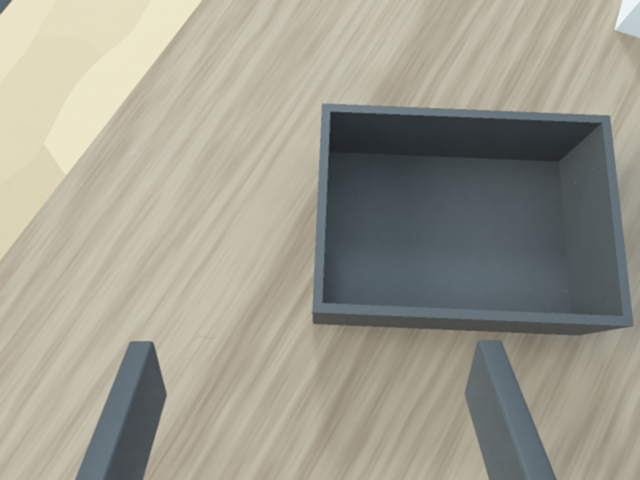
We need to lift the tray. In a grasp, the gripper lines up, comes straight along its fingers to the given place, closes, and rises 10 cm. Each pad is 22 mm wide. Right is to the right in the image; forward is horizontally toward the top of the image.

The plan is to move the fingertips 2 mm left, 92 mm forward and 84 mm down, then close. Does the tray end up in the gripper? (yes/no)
yes
